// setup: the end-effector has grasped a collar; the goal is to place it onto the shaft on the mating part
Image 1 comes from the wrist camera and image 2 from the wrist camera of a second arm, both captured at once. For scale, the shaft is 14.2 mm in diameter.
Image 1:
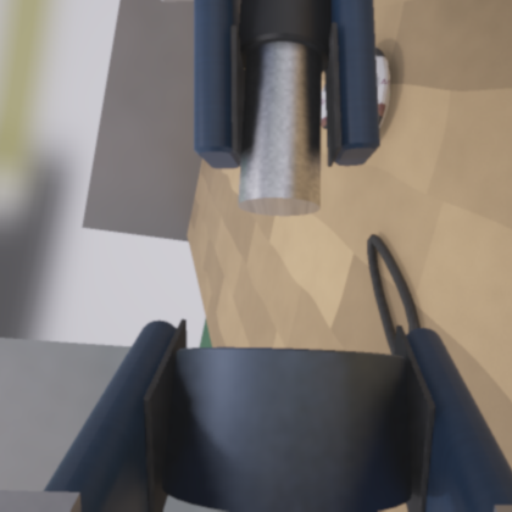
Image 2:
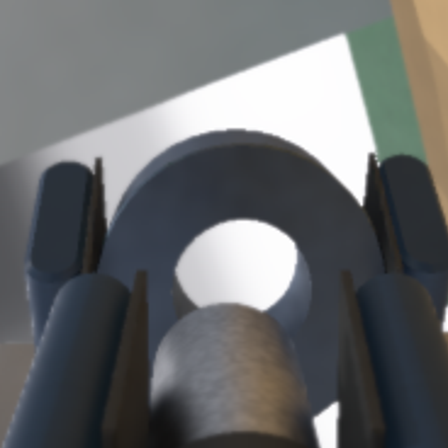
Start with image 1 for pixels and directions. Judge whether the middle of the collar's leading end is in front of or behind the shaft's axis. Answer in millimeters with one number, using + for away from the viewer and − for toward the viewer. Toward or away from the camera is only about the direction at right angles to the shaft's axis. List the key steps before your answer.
Image 1: leading end at (290, 354), shaft at (279, 207)
Image 2: leading end at (242, 290), shaft at (226, 374)
Let g be the gap along the axis, d the offset away from image 1's camera, and s the offset to the right in image 1
s ≈ 2.7 mm
In image 1 it looks 23.3 mm out along the axis: 0.97 g + 0.22 d = 23.3
In image 2 it looks 9.2 mm out along the axis: 0.41 g + 0.91 d - 0.05 s = 9.2
Solving: g = 24.2 mm, d = -0.6 mm
So: -0.6

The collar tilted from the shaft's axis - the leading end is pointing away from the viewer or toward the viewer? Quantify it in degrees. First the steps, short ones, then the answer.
If it were straight, the collar would be seen about 93° from end-on
It's seen about 88° from end-on
Its tail end leans 93 - 88 = 5° toward the viewer, so its leading end points away from the viewer
So: Away, 5°

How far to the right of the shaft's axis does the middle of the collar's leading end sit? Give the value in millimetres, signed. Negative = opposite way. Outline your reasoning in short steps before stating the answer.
Leading end at (290, 354), shaft at (279, 207)
Gap along the axis ≈ 24.0 mm
Pushed straight on, it lands at (294, 207)
Its miss has a component of 15.5 px to the right
Scale that way ≈ 5.81 px/mm
Offset = 15.5 / 5.81 = 2.7 mm
So: 2.7
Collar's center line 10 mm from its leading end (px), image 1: (288, 423)
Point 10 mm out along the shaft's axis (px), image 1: (277, 265)
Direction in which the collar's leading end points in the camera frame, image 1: [0.03, -0.93, 0.36]
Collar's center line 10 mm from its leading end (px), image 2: (238, 270)
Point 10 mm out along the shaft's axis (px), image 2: (223, 333)
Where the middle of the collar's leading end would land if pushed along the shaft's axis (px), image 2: (254, 378)
